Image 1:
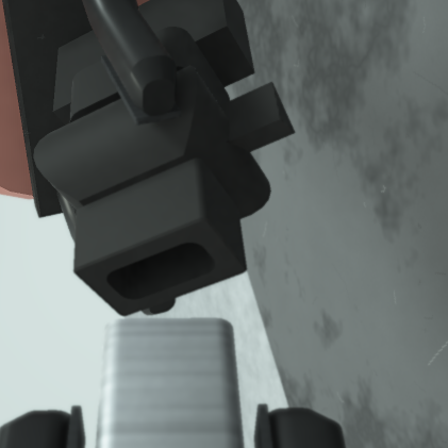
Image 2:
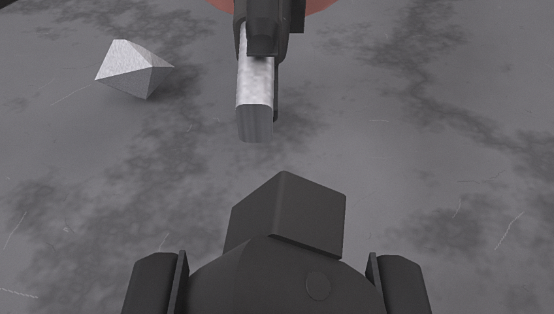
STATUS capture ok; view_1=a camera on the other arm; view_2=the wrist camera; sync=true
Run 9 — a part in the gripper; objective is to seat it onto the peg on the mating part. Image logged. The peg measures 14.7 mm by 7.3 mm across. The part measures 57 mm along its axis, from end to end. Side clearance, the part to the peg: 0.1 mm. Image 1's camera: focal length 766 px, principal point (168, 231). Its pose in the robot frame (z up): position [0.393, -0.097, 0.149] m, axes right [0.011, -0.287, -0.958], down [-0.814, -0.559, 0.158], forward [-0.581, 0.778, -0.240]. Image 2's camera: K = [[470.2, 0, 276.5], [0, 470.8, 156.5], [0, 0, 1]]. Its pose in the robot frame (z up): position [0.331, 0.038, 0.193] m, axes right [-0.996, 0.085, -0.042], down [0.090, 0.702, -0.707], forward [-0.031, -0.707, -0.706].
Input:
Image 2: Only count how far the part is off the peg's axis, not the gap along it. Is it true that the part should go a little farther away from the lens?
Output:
Yes
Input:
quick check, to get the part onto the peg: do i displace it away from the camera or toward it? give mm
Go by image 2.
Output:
away from the camera, 1.2 mm
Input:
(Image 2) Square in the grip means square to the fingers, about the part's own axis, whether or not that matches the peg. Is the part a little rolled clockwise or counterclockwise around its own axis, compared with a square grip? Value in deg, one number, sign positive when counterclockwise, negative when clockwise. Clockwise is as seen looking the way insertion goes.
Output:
-29
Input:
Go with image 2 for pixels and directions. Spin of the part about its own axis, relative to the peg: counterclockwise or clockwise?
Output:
clockwise
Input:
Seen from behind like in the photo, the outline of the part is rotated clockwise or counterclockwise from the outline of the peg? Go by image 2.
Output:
clockwise
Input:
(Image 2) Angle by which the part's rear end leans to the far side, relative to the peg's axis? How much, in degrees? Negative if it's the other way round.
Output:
-2
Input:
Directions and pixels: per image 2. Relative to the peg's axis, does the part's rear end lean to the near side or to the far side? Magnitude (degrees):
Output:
2 degrees to the near side
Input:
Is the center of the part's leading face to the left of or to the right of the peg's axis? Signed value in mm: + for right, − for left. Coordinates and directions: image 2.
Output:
6.3
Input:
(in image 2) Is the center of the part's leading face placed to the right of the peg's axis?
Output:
yes
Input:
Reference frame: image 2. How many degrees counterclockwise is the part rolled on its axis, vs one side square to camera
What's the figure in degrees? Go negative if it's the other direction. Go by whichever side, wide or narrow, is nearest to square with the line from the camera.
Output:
-27
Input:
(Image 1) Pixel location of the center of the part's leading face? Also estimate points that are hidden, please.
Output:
(160, 272)
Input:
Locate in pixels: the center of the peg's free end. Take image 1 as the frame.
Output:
(168, 339)
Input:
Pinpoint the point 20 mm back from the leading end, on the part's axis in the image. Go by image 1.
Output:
(155, 170)
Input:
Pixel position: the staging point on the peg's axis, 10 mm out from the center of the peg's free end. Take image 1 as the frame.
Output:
(168, 277)
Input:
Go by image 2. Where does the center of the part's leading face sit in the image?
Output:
(285, 201)
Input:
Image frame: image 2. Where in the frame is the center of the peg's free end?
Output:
(254, 124)
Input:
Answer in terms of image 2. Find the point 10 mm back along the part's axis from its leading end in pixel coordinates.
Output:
(278, 253)
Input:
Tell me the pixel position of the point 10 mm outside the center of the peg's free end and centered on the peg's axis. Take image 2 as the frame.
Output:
(253, 168)
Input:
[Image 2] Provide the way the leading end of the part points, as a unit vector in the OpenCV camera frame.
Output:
[0.14, -0.85, 0.51]
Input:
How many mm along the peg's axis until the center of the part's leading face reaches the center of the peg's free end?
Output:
17.4 mm
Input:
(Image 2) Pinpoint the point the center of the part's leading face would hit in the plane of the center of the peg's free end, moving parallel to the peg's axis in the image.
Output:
(285, 122)
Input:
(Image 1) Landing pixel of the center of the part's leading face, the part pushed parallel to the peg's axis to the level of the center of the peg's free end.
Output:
(160, 374)
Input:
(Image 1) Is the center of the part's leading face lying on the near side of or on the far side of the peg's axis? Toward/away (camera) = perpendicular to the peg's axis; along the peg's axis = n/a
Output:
far side
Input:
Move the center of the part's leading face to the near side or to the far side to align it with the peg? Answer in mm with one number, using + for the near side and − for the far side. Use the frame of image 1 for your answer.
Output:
6.3
